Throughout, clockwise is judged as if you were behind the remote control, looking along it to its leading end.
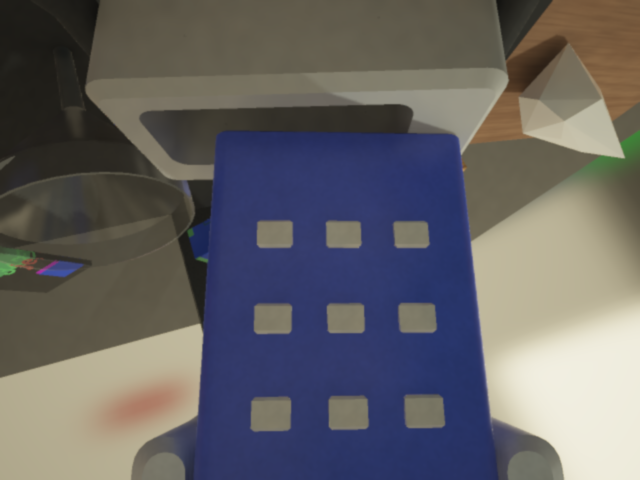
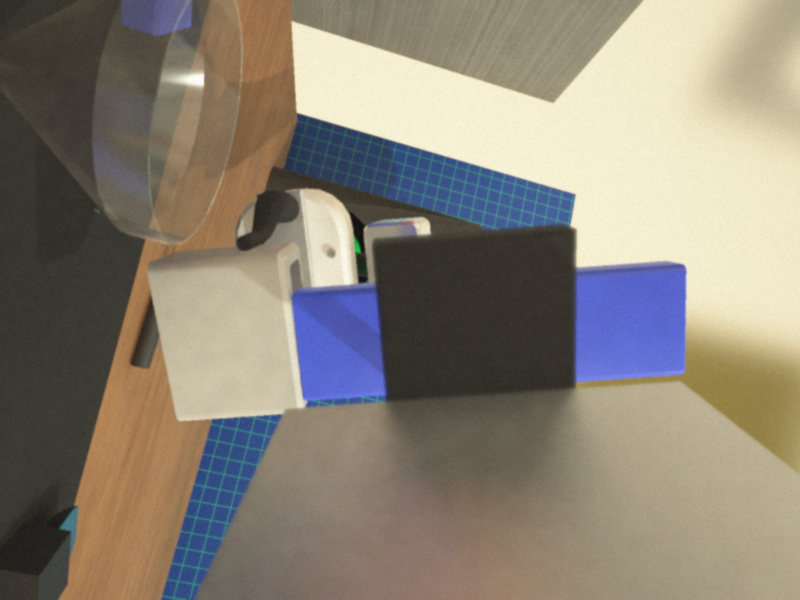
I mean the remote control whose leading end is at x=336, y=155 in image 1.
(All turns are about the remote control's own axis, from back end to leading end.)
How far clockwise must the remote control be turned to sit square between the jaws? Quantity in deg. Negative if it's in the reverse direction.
-4
